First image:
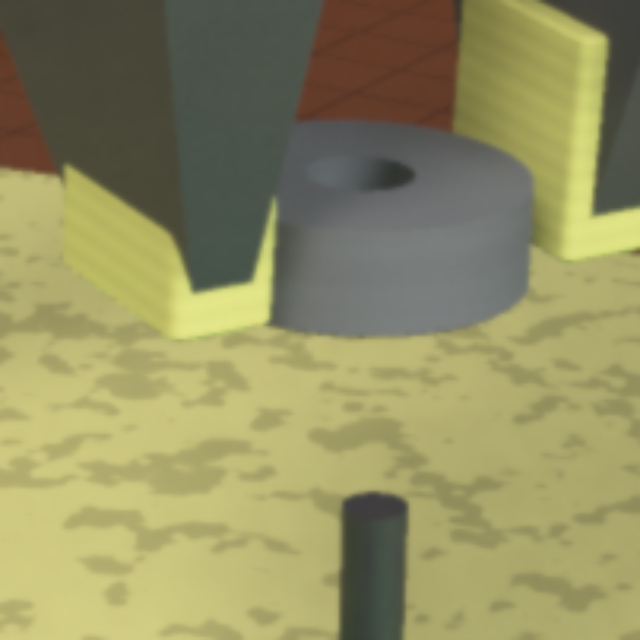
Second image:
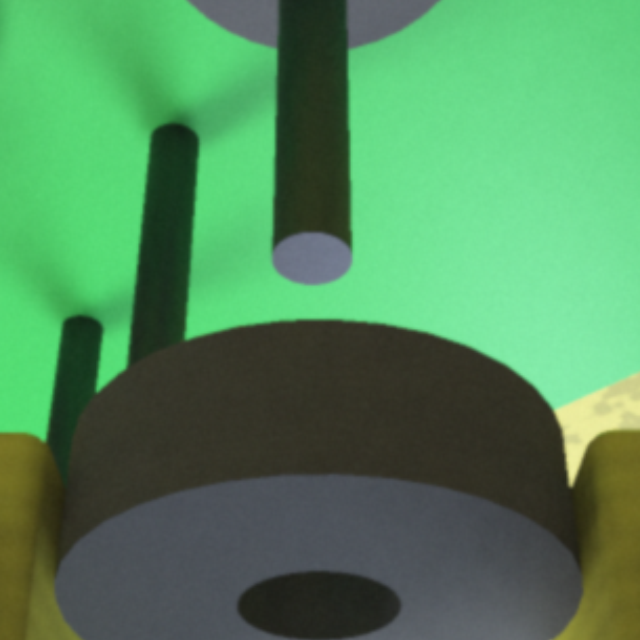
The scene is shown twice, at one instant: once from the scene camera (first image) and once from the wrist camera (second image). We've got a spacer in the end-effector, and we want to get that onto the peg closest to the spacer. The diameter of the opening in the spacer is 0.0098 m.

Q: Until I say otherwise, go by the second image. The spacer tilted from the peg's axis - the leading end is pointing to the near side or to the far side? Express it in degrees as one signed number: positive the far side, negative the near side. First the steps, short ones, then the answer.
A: If it were straight, the spacer would be seen about 59° from end-on
It's seen about 59° from end-on
Its rear end leans 59 - 59 = 0°
So: 0

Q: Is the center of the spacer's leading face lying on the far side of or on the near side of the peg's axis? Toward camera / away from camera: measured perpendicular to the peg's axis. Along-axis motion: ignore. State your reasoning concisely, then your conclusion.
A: The second image: leading end at (319,464), peg at (312,259)
The first image: leading end at (358,276), peg at (375,505)
Let g be the gap along the axis, d the offset away from the second image's camera, and s the offset to the right in the second image
s ≈ 0.5 mm
In the second image it looks 13.0 mm out along the axis: 0.76 g + 0.65 d = 13.0
In the first image it looks 20.7 mm out along the axis: 0.91 g - 0.34 d + 0.24 s = 20.7
Solving: g = 20.9 mm, d = -4.5 mm
So: Near side
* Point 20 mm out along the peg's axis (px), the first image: (381,303)
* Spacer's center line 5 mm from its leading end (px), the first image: (359,225)
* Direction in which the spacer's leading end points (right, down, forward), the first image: [-0.09, 0.92, 0.39]
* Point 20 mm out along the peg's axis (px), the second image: (311,487)
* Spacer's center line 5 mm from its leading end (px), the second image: (319,534)
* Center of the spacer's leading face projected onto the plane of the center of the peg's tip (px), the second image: (318,219)
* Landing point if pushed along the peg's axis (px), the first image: (352,486)

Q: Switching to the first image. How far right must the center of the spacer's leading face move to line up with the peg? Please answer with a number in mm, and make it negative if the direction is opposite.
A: +2.2
